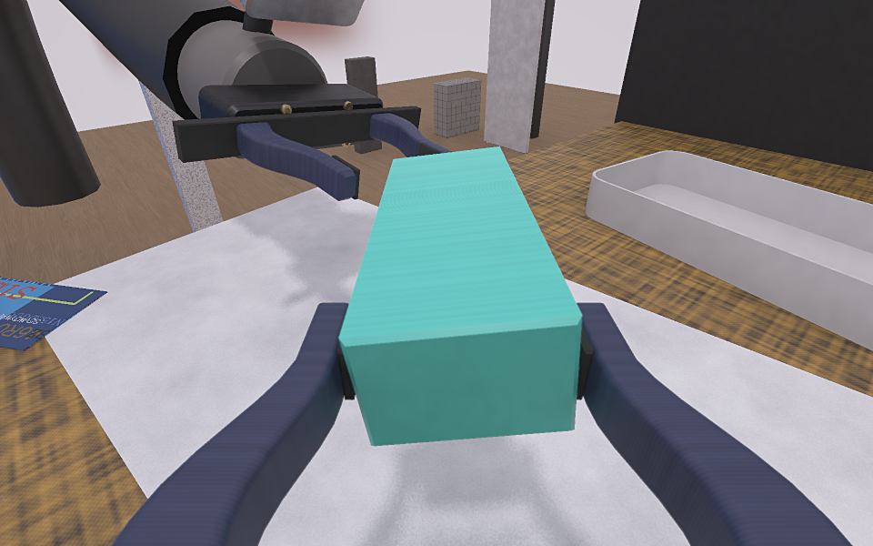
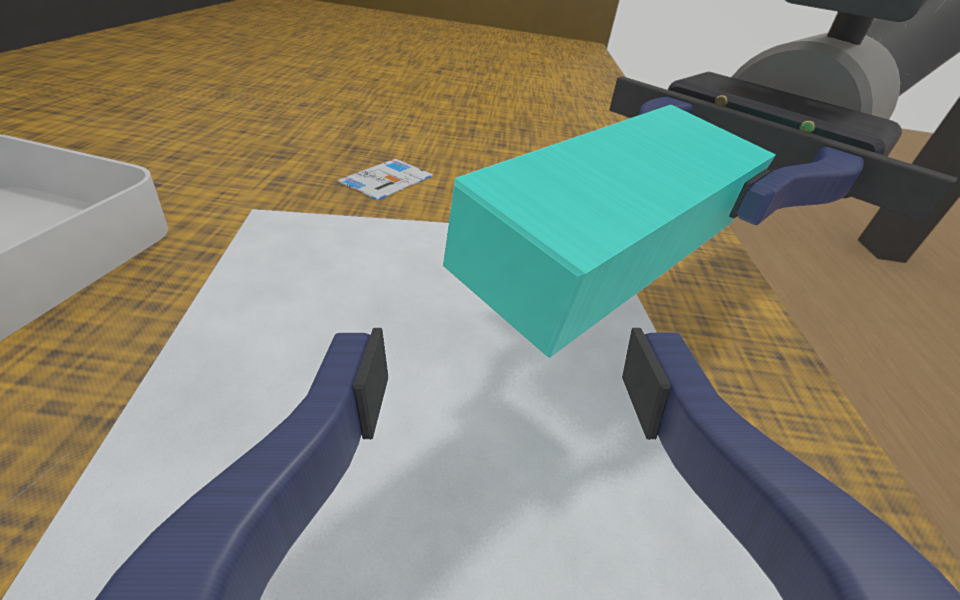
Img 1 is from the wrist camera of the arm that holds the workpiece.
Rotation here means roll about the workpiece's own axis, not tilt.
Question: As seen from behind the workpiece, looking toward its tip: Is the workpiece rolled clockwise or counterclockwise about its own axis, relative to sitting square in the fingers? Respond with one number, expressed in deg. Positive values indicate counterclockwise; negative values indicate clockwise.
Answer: 7
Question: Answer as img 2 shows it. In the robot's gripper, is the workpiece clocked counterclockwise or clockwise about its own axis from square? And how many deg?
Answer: 7° clockwise
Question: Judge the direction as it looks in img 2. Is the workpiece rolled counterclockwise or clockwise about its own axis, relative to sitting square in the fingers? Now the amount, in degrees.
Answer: 7° clockwise
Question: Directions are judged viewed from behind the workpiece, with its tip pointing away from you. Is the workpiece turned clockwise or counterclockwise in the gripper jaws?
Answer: counterclockwise
